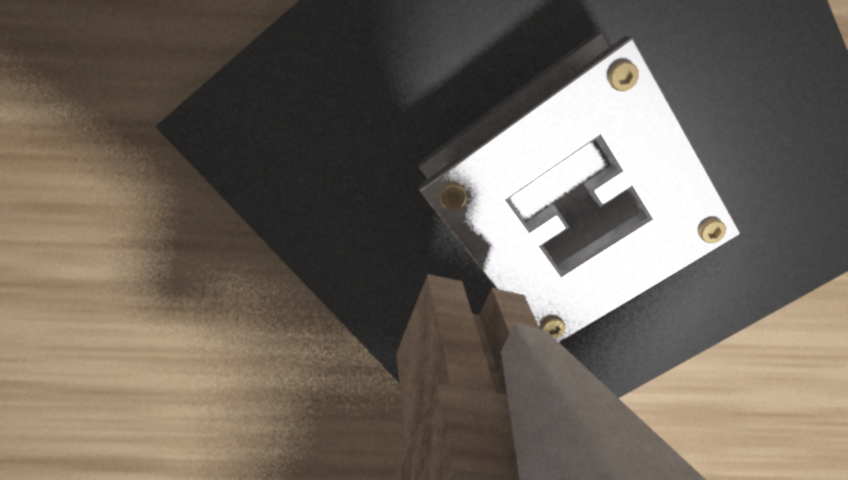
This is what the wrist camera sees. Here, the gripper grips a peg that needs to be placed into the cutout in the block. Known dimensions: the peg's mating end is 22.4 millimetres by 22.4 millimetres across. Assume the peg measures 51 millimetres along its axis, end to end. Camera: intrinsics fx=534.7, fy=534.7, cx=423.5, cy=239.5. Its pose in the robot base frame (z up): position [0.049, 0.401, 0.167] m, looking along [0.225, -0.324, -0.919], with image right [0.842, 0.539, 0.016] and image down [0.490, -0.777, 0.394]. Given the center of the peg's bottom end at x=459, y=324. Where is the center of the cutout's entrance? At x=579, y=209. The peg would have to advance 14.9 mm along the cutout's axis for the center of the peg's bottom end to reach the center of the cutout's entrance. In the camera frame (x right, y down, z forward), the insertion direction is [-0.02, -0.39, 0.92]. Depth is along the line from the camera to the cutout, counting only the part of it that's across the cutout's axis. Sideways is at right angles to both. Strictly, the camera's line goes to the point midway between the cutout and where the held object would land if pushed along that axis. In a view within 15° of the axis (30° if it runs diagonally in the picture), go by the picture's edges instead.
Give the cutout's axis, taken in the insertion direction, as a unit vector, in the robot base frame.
[0.00, 0.00, -1.00]

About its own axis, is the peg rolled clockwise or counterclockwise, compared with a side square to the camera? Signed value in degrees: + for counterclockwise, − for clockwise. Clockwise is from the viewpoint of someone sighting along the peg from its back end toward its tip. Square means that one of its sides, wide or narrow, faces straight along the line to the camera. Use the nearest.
-32

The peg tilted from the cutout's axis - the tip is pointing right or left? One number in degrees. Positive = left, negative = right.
2

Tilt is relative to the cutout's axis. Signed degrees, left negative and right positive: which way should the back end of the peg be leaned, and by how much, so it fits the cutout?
-2°

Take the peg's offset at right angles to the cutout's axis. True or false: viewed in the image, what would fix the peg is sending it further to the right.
True

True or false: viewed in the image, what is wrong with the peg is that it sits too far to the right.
False

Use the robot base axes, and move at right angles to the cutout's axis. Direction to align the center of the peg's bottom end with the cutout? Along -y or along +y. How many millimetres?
+y, 34 mm

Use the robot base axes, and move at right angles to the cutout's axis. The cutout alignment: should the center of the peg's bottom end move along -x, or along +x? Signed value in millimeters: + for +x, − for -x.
13

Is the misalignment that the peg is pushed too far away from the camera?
Yes

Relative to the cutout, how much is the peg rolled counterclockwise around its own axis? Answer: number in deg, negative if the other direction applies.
35

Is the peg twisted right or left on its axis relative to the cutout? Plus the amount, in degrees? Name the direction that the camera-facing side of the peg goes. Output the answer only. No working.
Left, 35°

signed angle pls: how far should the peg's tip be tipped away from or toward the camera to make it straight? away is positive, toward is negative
+9°

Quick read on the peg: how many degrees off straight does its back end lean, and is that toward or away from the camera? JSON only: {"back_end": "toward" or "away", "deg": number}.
{"back_end": "away", "deg": 9}
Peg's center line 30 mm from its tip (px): x=488, y=435
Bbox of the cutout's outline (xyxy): [509, 145, 648, 267]
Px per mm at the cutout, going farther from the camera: 3.9
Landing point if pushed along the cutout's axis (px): x=454, y=292
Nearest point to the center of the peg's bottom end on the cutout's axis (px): x=600, y=234
